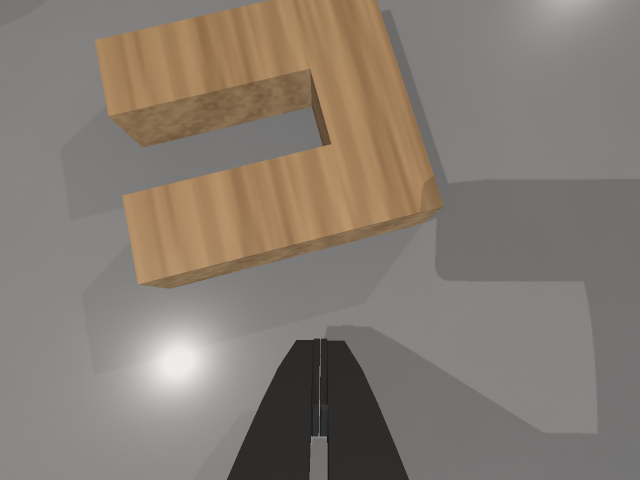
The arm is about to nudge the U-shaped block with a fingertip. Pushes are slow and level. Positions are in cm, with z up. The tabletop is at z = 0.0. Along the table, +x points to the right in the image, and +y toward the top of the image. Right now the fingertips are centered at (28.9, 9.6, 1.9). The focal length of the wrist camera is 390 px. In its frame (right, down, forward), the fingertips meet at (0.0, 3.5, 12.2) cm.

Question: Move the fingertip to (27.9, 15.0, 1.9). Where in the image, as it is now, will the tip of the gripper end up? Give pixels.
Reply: (290, 186)

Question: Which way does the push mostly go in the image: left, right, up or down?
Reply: up

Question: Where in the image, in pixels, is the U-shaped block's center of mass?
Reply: (278, 133)

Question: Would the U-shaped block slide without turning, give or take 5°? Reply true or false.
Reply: true
